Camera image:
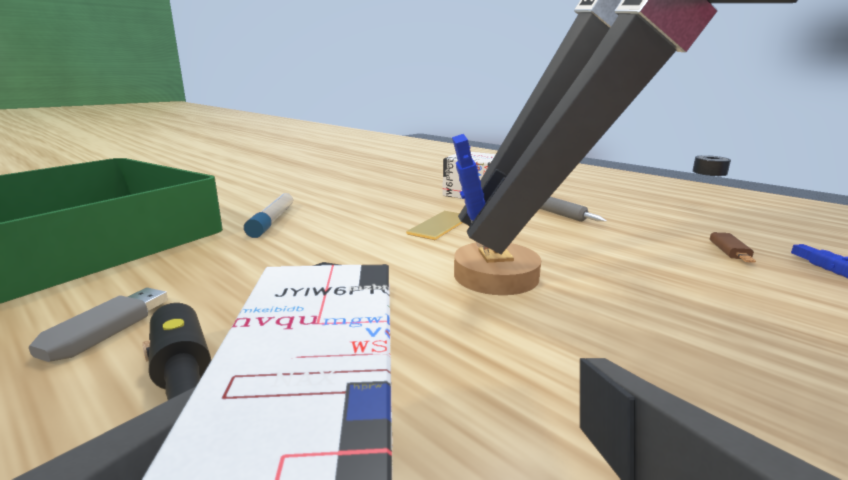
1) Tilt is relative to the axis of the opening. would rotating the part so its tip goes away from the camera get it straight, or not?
no

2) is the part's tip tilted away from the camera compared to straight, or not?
yes

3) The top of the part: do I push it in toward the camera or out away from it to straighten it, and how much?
Out away from the camera, 17 degrees

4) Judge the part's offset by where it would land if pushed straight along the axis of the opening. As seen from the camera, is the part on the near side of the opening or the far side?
near

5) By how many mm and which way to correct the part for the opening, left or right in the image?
4 mm right

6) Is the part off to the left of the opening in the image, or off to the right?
It's off to the left.

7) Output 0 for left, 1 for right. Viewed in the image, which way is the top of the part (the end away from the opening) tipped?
0

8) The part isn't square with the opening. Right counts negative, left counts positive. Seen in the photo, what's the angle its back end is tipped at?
13°

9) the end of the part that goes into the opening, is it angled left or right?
right
